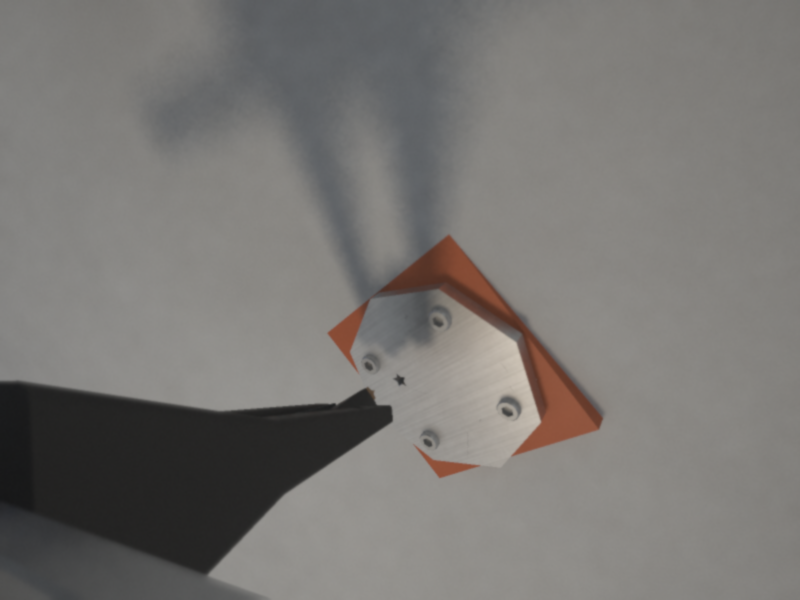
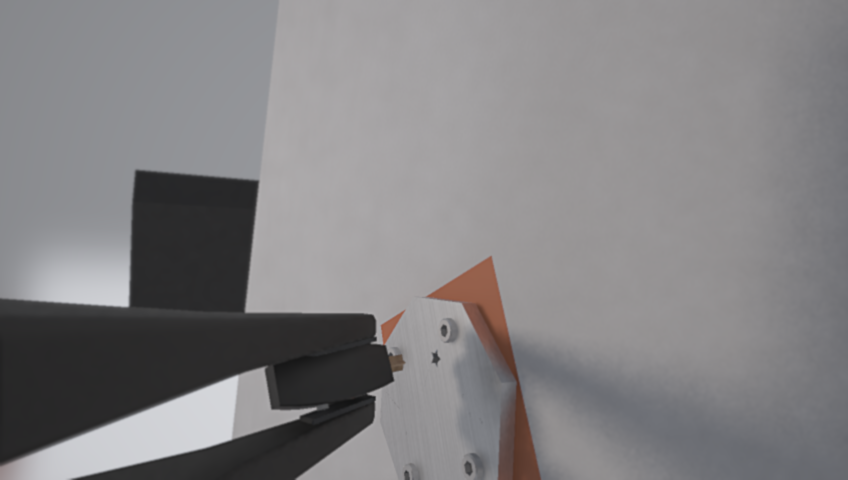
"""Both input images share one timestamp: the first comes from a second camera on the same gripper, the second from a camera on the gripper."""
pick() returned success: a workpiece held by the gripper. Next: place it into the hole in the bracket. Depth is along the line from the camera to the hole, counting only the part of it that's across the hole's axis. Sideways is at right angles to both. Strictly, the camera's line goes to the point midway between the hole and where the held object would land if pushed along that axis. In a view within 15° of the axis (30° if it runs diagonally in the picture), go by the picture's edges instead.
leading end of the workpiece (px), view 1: [370, 393]
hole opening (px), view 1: [399, 380]
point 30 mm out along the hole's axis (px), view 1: [331, 450]
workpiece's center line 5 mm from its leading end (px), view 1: [359, 402]
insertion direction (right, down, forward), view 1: [0.53, -0.42, 0.74]
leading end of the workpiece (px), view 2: [401, 361]
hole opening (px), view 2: [435, 358]
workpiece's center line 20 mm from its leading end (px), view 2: [322, 377]
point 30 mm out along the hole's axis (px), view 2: [319, 364]
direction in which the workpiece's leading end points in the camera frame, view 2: [0.79, -0.02, 0.61]
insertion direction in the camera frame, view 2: [0.85, 0.07, 0.52]
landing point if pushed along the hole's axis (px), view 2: [443, 359]
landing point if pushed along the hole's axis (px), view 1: [394, 369]
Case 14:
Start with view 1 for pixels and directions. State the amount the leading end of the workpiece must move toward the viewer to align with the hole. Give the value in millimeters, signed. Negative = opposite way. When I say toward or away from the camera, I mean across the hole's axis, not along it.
-1.7
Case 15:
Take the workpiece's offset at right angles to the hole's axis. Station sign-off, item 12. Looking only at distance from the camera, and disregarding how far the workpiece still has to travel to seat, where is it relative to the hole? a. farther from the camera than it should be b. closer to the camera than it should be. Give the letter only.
b
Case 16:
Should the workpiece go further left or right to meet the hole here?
right
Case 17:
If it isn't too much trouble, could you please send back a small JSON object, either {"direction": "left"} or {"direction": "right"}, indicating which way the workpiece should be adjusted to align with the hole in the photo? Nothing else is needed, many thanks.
{"direction": "right"}
